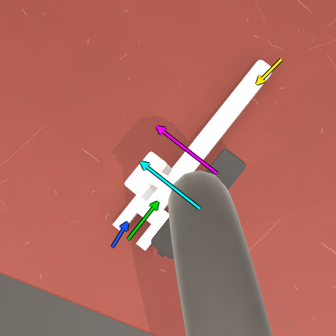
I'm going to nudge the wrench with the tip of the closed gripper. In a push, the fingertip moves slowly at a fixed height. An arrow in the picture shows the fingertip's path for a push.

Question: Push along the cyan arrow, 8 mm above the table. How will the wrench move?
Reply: It slides, and turns clockwise by about 25° (seen from above).
